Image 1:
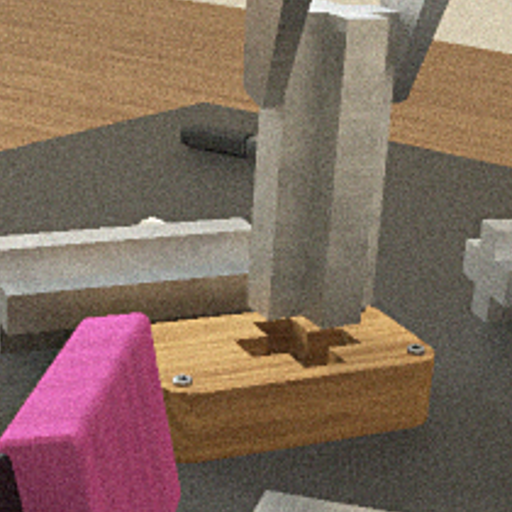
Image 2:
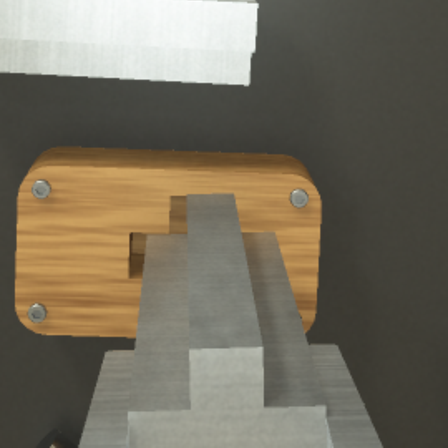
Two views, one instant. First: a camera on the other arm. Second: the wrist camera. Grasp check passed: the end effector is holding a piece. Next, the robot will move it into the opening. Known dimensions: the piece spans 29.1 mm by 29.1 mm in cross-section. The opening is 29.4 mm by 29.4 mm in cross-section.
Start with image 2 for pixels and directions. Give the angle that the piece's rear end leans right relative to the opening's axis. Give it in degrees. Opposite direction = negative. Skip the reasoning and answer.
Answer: 0

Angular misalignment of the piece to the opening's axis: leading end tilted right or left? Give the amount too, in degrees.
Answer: 0 degrees

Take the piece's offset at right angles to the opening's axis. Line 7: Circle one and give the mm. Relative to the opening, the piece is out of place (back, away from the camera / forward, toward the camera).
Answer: Forward, toward the camera, 3 mm

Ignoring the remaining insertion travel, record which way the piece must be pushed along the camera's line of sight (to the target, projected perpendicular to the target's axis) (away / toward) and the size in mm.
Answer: Away, 3 mm

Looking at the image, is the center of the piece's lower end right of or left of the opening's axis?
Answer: Right

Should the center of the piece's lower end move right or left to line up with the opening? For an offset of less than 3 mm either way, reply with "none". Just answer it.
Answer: Left

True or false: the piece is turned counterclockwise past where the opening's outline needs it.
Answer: True

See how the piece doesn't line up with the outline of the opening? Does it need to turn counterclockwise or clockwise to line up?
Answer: clockwise
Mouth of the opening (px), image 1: [297, 341]
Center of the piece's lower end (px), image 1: [309, 305]
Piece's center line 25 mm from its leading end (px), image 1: [317, 206]
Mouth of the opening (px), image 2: [191, 257]
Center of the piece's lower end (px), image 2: [211, 256]
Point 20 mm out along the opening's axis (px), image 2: [192, 293]
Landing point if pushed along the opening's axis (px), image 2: [210, 244]
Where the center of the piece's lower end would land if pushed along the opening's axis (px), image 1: [307, 334]
